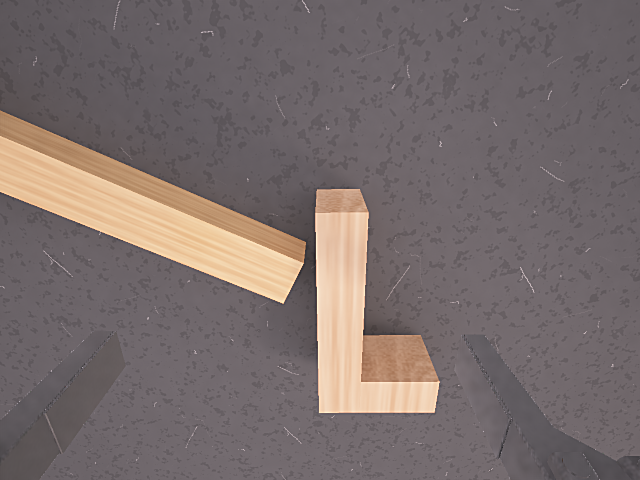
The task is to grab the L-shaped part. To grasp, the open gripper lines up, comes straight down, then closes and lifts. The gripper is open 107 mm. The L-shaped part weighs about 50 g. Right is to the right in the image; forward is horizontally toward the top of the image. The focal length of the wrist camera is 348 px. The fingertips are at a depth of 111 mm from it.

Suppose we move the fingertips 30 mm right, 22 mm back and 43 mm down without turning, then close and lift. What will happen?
It's held firmly, and lifts cleanly.
